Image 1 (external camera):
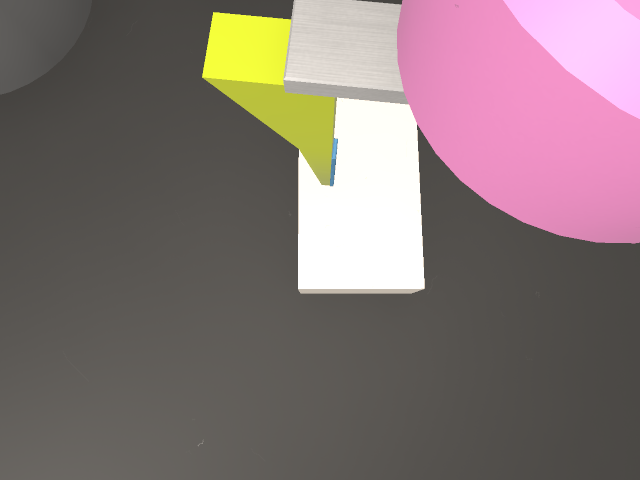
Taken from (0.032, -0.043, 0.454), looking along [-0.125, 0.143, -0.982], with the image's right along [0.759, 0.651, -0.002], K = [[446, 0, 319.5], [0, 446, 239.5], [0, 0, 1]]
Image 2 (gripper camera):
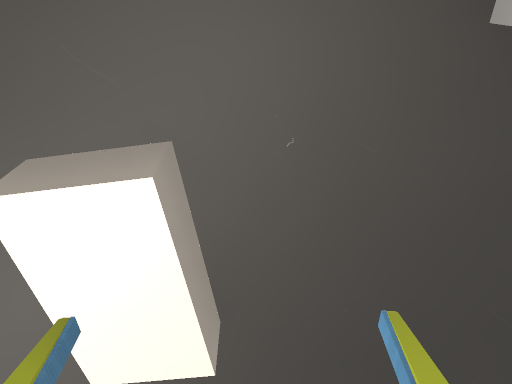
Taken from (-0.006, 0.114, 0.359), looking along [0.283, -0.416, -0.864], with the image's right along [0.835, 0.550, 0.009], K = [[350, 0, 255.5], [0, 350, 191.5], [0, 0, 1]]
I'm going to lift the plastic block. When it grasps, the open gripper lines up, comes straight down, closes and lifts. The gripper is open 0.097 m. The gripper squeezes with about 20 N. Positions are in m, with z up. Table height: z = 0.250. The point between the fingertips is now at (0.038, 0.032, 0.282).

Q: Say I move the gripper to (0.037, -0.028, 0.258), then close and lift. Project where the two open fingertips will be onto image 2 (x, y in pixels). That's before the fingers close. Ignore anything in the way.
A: (54, 354) and (268, 349)

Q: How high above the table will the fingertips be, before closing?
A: 0.008 m

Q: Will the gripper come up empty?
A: Yes
